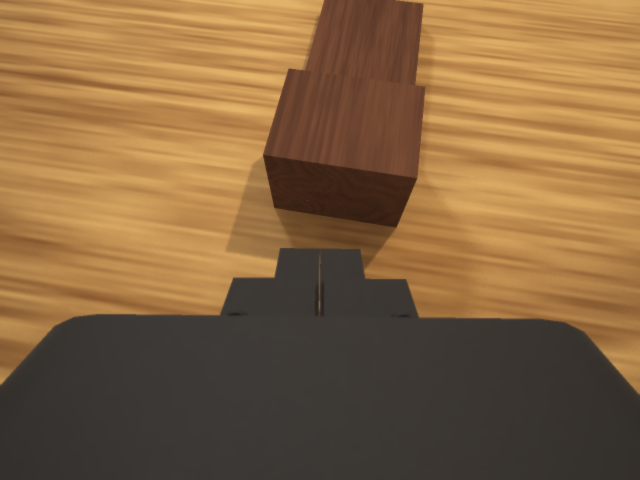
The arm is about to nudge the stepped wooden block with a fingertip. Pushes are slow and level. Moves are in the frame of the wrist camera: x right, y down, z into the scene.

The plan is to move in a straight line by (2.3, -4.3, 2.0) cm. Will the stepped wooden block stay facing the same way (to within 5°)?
No

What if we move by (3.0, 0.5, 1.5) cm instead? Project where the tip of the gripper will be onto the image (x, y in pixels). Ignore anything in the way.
(398, 276)

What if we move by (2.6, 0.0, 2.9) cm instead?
(381, 262)

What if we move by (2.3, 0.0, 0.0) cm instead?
(388, 267)

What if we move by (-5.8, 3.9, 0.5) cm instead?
(156, 375)

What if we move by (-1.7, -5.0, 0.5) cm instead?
(273, 125)

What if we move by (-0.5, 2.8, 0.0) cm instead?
(306, 349)
